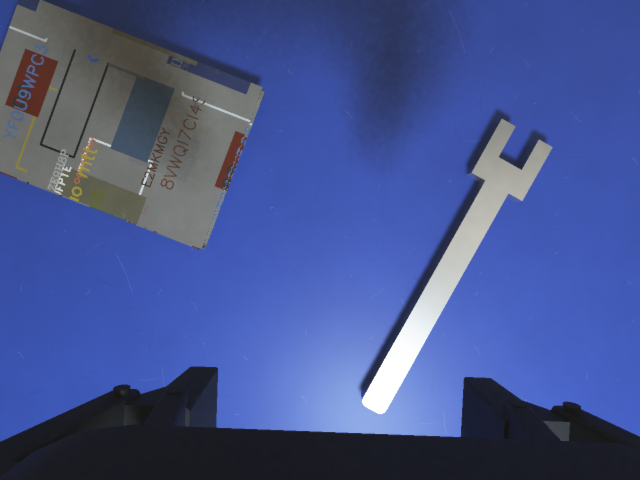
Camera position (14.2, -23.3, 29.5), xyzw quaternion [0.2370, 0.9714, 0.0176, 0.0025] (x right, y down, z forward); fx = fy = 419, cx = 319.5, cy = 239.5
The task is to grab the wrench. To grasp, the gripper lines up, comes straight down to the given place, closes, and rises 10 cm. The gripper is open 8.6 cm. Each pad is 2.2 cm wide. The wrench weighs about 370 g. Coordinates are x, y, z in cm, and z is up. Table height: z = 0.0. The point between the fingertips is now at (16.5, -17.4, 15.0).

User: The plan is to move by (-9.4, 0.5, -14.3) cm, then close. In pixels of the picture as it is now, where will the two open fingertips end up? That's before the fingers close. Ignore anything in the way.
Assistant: (390, 257) and (515, 262)

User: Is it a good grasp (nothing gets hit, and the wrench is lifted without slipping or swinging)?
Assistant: Yes
